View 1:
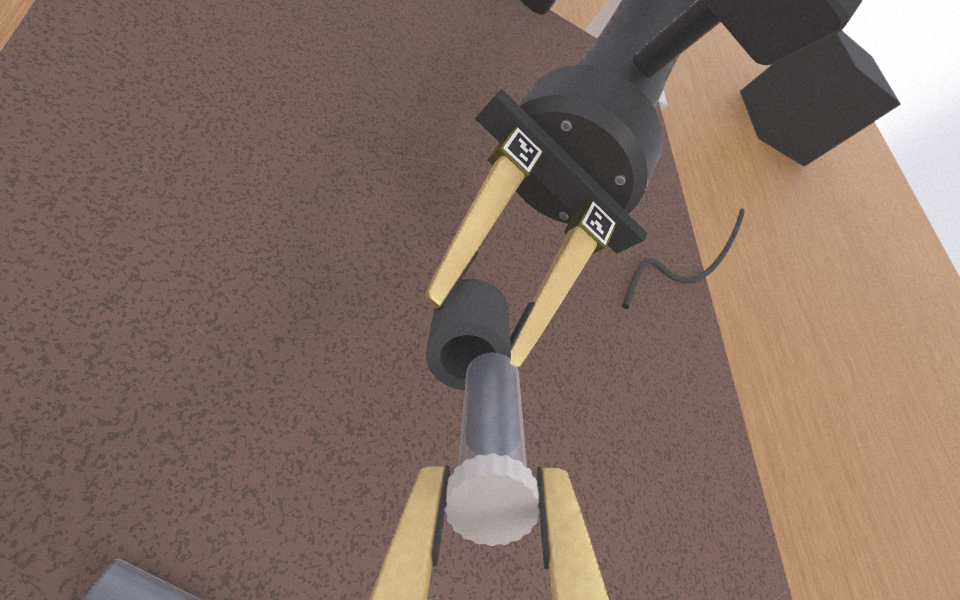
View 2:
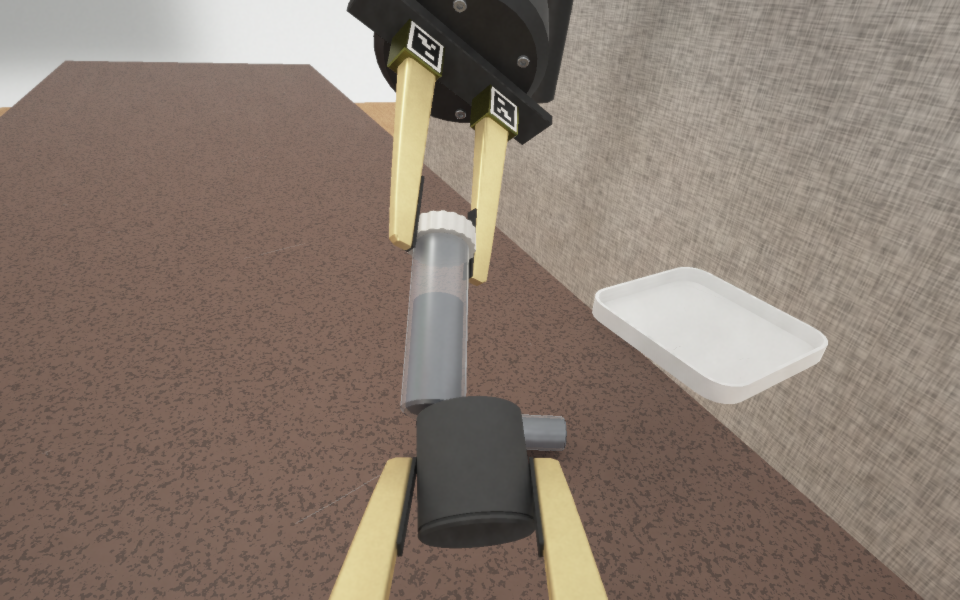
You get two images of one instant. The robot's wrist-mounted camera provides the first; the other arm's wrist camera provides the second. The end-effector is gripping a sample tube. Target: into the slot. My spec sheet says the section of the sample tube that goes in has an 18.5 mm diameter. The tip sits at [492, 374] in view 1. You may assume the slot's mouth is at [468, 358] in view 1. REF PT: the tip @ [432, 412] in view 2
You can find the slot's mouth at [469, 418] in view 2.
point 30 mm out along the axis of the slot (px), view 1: [463, 419]
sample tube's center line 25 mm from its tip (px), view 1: [492, 417]
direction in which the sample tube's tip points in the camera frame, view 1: [0.02, -0.40, 0.92]
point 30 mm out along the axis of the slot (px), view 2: [462, 328]
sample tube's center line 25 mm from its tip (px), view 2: [437, 332]
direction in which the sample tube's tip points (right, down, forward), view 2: [-0.01, 0.87, -0.49]
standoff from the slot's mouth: 1.9 mm
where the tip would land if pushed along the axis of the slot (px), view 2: [433, 419]
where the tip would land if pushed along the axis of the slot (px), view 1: [492, 370]
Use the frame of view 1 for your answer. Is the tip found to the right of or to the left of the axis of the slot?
right
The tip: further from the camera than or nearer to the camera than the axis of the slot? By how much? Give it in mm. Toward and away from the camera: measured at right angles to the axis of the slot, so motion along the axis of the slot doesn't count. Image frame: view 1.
5.2 mm further
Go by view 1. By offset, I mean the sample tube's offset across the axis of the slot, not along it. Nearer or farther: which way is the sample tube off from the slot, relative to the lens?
Farther
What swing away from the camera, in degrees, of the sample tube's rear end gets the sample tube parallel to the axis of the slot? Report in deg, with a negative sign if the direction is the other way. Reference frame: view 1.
8
